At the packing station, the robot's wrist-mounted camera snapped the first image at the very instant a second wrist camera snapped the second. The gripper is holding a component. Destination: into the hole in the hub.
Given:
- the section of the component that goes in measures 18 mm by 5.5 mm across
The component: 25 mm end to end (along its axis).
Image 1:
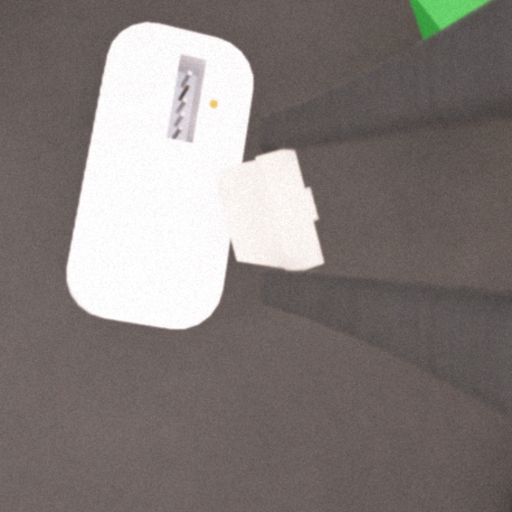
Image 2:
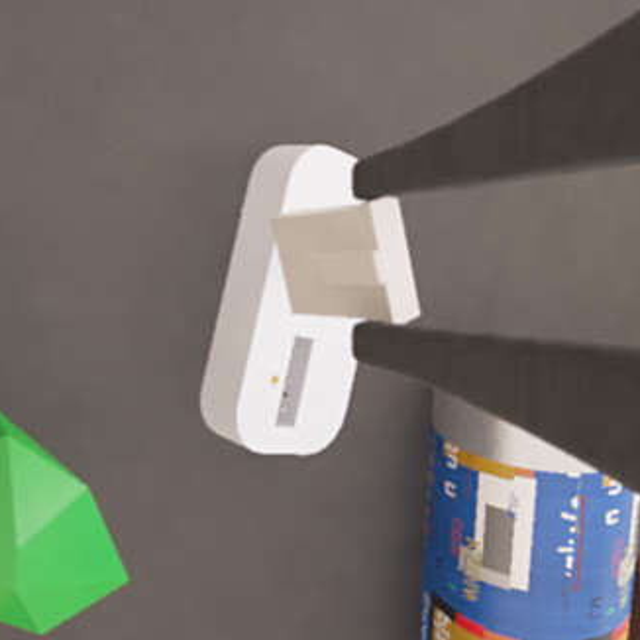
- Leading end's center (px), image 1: [237, 212]
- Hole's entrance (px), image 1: [186, 98]
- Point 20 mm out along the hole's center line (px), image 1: [209, 64]
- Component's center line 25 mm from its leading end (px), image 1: [291, 210]
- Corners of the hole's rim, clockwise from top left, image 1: [180, 53], [207, 59], [193, 144], [165, 138]
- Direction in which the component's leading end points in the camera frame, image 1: [-0.29, 0.00, 0.96]
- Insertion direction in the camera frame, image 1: [-0.21, 0.13, 0.97]
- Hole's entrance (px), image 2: [294, 382]
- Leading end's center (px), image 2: [291, 262]
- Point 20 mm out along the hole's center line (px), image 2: [372, 408]
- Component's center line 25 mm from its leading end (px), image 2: [393, 260]
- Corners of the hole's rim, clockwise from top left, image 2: [294, 334], [314, 338], [294, 428], [274, 427]
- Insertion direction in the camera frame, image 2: [-0.68, -0.13, 0.72]
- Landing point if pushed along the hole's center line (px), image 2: [273, 259]
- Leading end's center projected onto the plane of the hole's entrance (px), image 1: [231, 215]
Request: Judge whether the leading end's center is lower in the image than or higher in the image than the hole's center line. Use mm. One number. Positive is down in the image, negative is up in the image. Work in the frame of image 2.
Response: -21.6
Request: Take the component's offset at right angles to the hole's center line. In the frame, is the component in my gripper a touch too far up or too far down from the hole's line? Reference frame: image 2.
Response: up
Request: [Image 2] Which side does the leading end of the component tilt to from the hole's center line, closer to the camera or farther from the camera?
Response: Farther
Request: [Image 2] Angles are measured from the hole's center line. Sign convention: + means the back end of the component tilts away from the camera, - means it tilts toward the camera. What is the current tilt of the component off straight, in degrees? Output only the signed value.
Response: -6.3
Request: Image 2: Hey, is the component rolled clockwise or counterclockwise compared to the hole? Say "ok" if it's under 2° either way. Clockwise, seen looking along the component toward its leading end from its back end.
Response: Counterclockwise
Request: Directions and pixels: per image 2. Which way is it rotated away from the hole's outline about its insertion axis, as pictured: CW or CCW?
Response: CCW
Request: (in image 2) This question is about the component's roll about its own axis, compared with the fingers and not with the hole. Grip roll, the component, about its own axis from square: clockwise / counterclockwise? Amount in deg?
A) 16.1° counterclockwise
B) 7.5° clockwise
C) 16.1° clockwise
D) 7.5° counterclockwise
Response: A
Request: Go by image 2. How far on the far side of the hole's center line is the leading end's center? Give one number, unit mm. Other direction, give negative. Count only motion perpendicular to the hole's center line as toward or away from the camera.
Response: -13.8
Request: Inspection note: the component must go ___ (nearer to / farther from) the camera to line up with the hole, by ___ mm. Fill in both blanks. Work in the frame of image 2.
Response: Farther from, 13.8 mm
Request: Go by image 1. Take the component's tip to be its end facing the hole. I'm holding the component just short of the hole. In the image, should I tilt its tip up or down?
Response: Down
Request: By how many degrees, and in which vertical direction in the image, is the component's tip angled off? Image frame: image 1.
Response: 7.2° up
